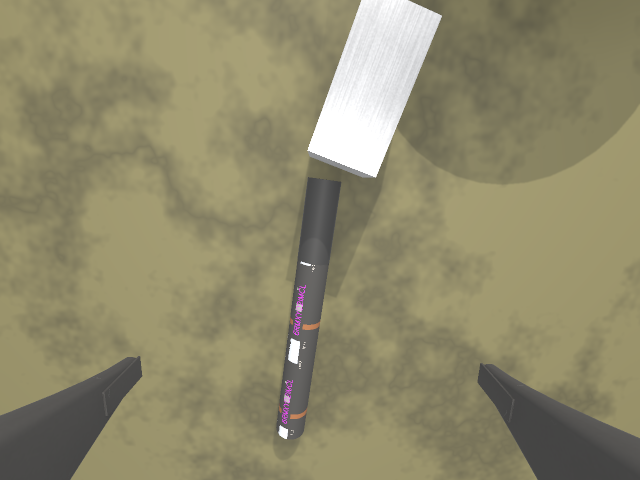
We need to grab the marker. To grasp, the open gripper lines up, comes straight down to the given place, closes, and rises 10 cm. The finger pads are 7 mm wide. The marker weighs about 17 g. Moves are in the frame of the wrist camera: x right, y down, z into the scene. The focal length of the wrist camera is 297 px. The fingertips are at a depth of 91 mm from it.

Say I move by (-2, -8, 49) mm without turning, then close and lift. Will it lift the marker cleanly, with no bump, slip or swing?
No
